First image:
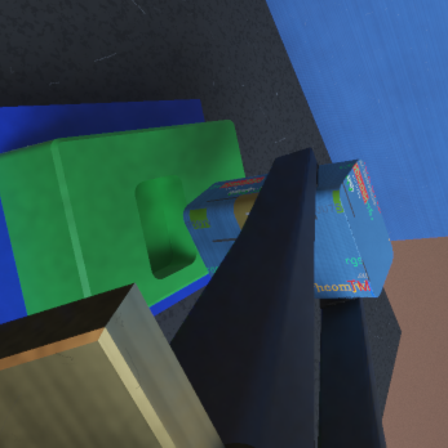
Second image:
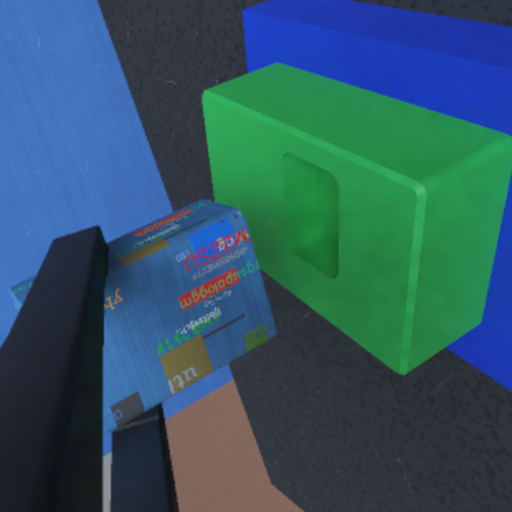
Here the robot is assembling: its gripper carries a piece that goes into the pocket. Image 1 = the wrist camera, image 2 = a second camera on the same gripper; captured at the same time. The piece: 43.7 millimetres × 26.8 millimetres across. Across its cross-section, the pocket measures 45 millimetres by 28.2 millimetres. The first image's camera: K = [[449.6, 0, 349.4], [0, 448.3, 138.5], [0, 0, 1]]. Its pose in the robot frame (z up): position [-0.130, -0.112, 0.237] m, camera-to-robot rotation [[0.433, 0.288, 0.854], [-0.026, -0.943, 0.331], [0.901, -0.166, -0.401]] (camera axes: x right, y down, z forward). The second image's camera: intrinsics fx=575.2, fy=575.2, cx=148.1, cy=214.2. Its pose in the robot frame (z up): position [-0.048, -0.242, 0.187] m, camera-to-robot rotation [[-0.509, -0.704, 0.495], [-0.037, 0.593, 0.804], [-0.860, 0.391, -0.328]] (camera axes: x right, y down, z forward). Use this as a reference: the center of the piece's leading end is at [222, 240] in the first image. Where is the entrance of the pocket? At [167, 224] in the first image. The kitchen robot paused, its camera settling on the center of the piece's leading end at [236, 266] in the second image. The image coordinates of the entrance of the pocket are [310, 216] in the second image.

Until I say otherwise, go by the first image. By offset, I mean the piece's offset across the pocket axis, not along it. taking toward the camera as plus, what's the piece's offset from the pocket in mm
+10.5 mm

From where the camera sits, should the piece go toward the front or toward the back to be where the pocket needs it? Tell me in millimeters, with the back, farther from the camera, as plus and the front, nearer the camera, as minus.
+10.5 mm

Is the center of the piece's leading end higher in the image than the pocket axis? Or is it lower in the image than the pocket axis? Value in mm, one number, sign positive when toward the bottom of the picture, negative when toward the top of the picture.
9.2

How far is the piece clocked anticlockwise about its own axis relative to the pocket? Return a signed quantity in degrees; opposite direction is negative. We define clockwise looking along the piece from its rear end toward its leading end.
16.7

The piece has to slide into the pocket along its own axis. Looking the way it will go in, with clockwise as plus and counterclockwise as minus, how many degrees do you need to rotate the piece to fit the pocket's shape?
+16.7°
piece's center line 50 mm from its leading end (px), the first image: [331, 230]
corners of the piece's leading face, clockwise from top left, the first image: [178, 211], [220, 177], [257, 263], [224, 306]
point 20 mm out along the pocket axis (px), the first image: [200, 220]
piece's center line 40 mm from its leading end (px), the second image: [124, 324]
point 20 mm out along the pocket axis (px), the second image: [265, 239]
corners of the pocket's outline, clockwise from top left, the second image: [281, 148], [339, 176], [338, 284], [286, 248]
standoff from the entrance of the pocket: 40.8 mm
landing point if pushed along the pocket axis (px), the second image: [335, 215]
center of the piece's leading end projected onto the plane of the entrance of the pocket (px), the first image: [149, 247]
